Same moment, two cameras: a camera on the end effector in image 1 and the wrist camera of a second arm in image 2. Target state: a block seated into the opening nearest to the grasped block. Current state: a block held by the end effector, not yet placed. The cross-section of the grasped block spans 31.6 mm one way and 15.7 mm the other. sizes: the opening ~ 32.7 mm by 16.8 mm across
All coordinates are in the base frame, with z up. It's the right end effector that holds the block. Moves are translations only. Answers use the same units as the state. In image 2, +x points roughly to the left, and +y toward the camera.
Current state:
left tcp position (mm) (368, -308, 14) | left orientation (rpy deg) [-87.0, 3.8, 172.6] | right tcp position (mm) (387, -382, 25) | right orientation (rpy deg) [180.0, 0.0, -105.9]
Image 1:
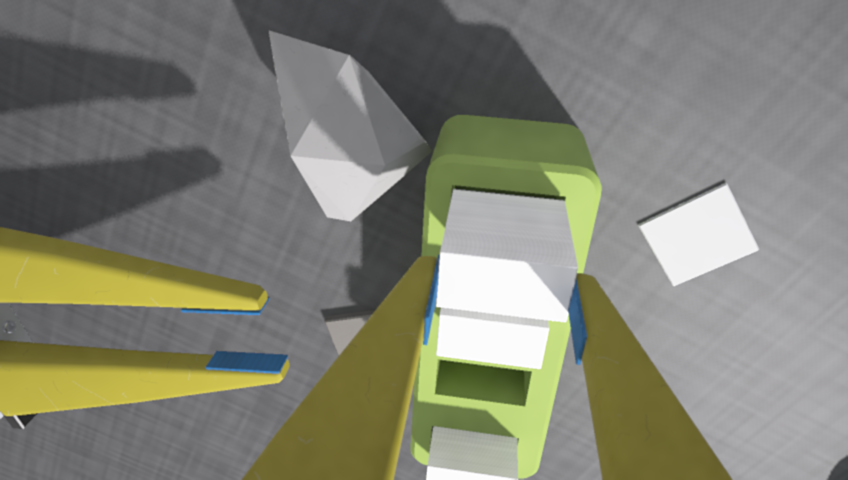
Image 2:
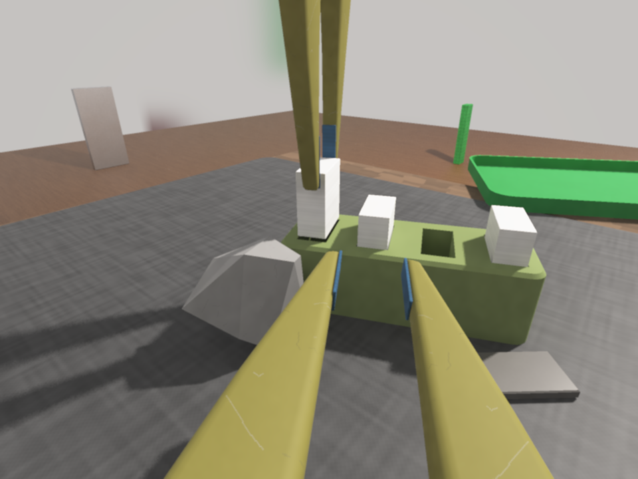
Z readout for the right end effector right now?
25 mm
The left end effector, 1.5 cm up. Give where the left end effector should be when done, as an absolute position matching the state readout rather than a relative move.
(368, -308, 29)
